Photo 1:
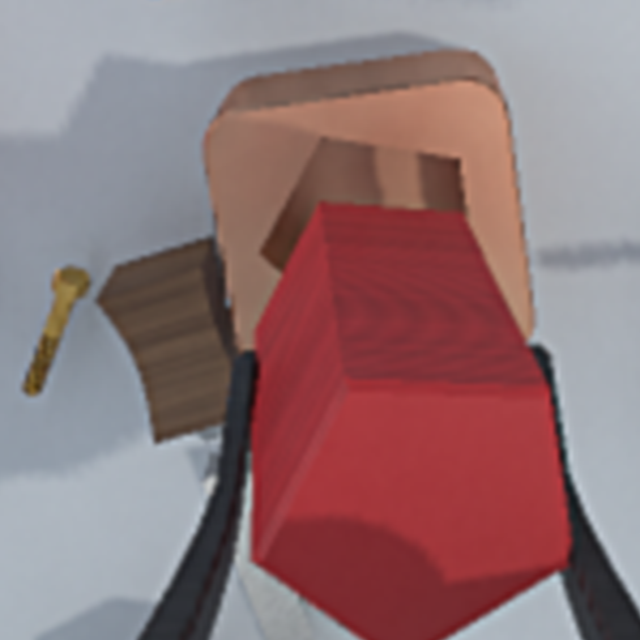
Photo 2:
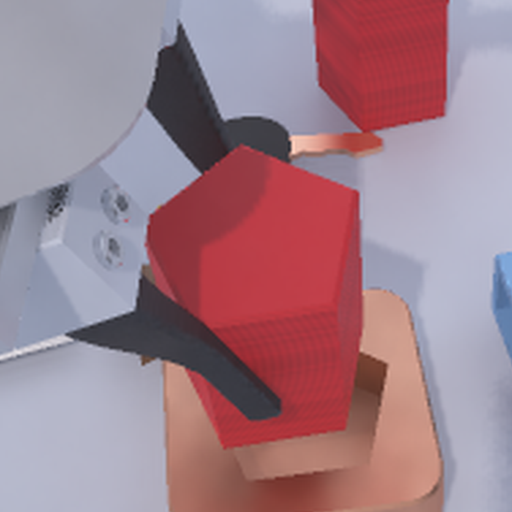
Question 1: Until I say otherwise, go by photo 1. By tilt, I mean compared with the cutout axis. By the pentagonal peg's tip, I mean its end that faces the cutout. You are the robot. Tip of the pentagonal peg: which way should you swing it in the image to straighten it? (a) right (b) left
a
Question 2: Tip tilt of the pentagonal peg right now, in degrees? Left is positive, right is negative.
+8°
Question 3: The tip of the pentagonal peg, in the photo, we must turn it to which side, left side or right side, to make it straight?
right
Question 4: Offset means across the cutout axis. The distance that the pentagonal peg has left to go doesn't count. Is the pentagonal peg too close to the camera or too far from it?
Too far
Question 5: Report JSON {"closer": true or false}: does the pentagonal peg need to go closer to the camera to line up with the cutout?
{"closer": true}
